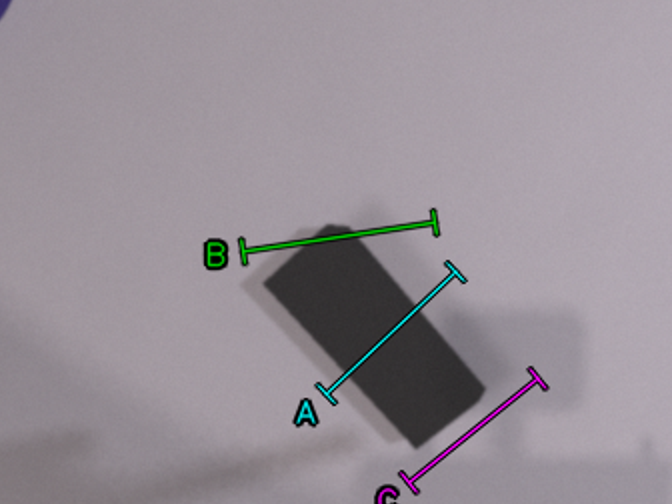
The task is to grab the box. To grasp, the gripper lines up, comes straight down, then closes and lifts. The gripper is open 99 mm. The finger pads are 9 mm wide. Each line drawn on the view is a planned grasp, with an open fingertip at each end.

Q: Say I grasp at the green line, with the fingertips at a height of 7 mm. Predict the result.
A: It slips out as the fingers close.
